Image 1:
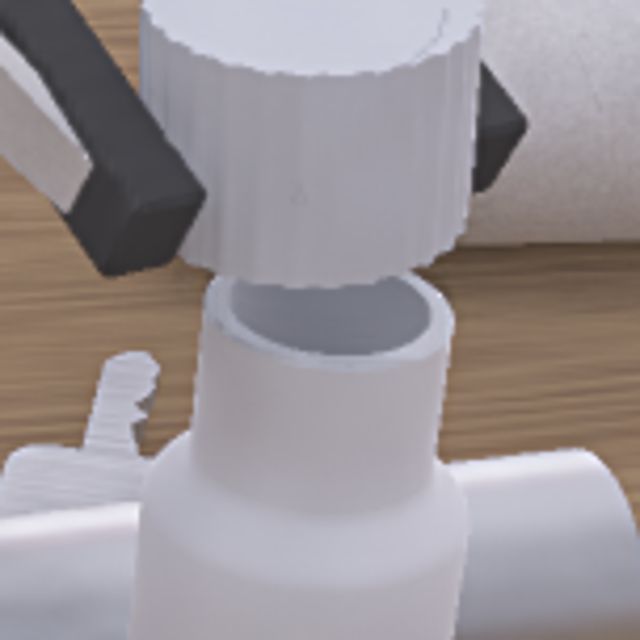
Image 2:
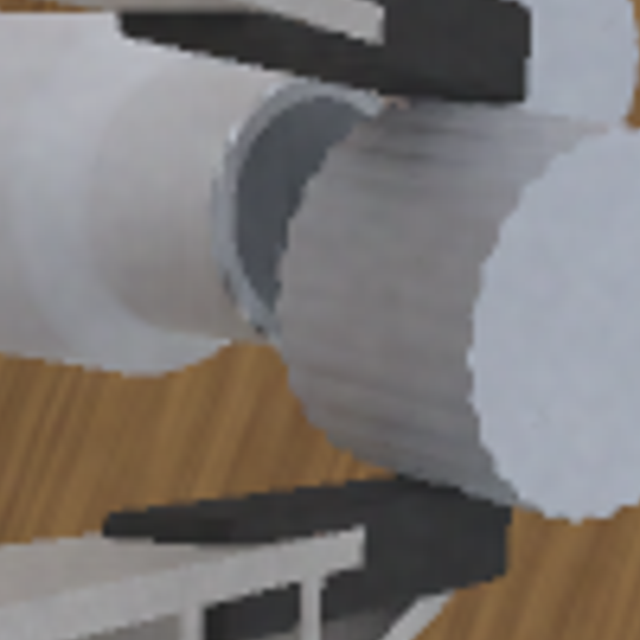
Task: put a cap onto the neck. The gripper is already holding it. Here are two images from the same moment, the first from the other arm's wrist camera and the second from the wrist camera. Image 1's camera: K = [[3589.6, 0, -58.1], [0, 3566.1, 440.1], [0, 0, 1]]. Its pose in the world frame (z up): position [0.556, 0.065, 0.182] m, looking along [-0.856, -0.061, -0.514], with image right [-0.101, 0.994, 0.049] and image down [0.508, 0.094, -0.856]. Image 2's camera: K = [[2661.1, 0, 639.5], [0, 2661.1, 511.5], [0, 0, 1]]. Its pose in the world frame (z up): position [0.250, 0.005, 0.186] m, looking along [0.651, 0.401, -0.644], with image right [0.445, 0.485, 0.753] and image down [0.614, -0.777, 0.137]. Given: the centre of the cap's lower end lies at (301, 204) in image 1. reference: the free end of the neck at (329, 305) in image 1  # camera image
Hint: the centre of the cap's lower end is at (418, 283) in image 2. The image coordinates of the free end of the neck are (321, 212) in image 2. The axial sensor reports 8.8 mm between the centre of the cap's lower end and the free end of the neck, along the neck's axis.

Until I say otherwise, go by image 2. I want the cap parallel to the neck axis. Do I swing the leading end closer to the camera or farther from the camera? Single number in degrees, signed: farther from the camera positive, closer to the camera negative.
0
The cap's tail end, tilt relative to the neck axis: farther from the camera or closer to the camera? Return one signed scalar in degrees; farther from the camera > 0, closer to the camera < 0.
0
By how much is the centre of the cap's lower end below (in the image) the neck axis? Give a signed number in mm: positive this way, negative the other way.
+4
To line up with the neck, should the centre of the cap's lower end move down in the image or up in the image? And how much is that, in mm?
Up, 4 mm
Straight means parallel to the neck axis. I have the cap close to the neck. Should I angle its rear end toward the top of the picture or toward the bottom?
Top
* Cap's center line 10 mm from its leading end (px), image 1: (308, 72)
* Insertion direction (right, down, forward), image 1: [-0.05, 0.86, 0.51]
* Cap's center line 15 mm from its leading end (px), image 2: (603, 325)
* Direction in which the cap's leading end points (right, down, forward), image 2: [-0.74, -0.21, 0.63]
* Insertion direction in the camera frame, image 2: [-0.75, -0.14, 0.64]
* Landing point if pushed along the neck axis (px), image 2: (317, 272)
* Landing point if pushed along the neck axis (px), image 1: (288, 318)
